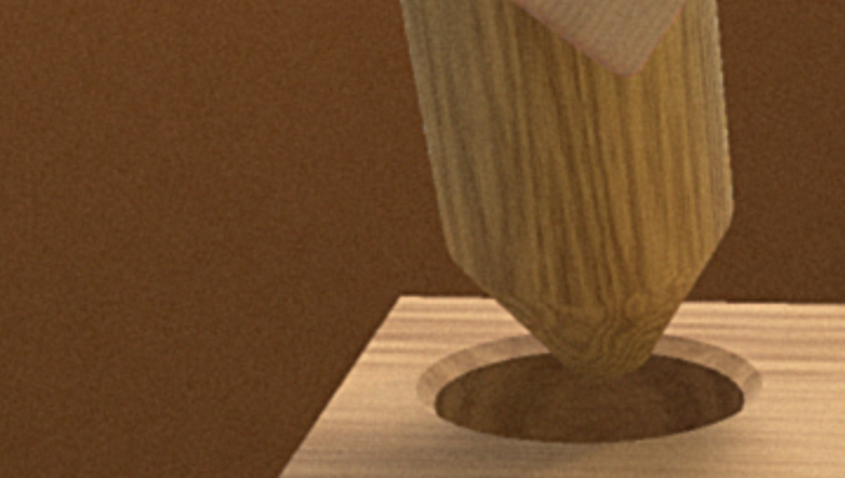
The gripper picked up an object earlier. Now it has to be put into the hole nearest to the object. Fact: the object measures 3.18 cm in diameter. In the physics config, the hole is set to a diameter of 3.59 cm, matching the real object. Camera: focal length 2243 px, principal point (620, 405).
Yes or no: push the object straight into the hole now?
No. Tilt the object's top 5° to the right and 20° away from the viewer, pivoting on its tip. Shift the object 2 mm to the left. Then guide it straight in.
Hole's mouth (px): (589, 382)
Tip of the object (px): (606, 348)
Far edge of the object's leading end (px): (604, 320)
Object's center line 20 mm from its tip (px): (587, 206)
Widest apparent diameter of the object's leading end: 92 px
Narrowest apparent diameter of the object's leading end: 57 px
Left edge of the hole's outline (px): (433, 385)
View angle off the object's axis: 52°
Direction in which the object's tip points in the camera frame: [0.10, 0.76, 0.64]
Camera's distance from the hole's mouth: 25.8 cm
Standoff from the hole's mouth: 4 mm
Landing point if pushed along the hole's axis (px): (606, 379)
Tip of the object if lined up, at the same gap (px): (588, 351)
